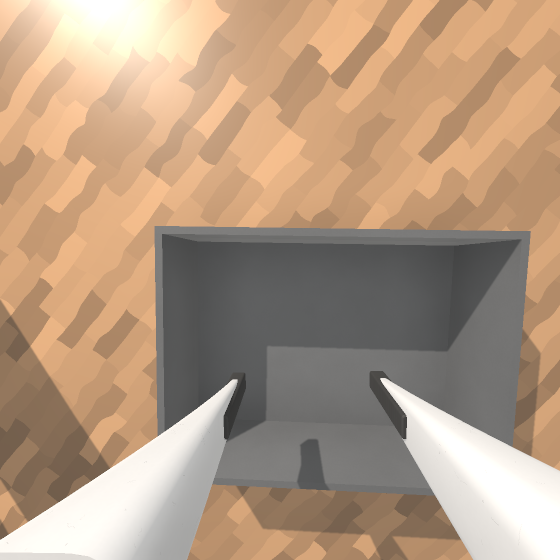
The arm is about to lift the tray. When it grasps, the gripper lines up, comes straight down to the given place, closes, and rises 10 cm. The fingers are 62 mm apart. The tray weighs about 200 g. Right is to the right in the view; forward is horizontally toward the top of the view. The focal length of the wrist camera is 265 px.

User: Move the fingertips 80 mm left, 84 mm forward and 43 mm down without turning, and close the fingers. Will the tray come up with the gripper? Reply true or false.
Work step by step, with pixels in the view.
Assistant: Open fingertips: [135, 225] and [228, 222]
Their height above the table: 22 mm
Way in: a finger hits the tray at [219, 226].
Answer: false
